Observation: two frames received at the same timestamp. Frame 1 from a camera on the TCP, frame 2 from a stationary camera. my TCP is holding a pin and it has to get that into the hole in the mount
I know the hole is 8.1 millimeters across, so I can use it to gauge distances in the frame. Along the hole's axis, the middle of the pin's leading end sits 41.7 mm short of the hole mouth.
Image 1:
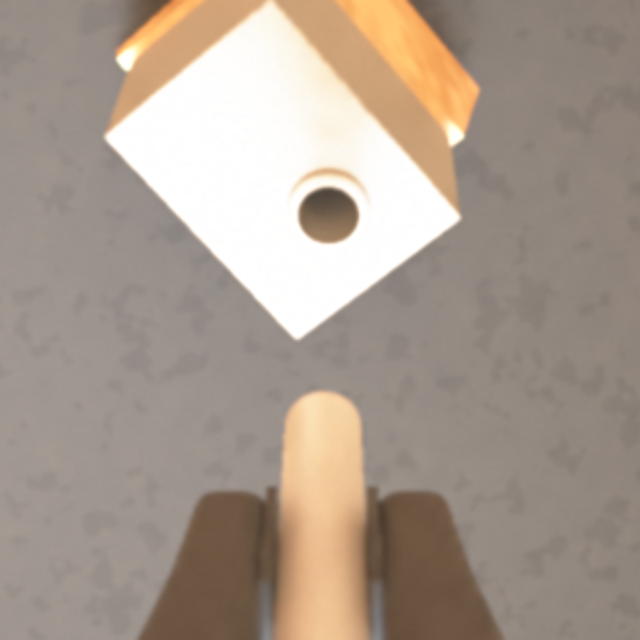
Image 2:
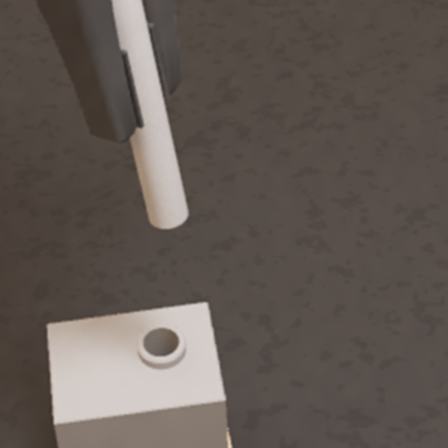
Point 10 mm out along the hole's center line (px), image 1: (327, 250)

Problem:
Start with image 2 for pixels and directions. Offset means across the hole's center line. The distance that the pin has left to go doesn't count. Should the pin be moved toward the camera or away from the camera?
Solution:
away from the camera

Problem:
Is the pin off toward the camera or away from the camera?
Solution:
toward the camera

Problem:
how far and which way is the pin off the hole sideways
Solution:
4 mm right

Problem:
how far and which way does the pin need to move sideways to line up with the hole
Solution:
4 mm left
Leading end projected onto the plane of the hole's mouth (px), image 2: (181, 351)
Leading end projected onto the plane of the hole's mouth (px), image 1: (328, 254)
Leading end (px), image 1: (323, 427)
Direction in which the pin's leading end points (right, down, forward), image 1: [0.00, -0.37, 0.93]
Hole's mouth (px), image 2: (161, 342)
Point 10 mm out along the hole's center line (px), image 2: (157, 311)

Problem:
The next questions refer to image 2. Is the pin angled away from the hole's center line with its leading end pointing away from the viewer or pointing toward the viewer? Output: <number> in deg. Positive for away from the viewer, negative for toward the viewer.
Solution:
-5

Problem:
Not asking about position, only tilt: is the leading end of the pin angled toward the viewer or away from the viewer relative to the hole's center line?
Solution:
Toward

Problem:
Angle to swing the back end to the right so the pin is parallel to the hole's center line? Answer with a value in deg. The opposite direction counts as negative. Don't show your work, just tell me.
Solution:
6
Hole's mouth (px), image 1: (328, 216)
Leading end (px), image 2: (168, 215)
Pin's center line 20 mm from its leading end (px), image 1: (322, 512)
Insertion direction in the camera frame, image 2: [0.07, 0.80, 0.60]
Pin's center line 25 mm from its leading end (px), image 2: (145, 115)
